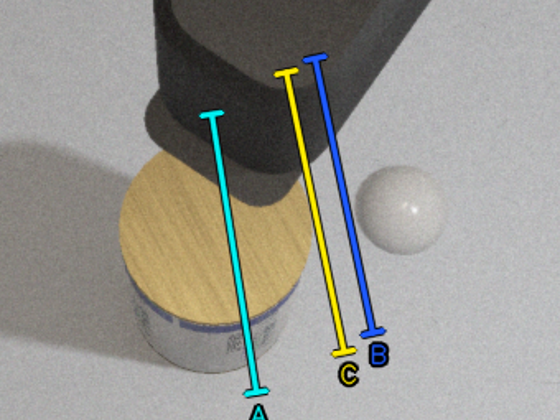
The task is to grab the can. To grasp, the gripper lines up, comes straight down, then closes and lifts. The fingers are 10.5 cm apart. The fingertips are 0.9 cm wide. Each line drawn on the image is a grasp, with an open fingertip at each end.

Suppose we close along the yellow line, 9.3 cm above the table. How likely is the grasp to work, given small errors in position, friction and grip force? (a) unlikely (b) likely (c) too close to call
a
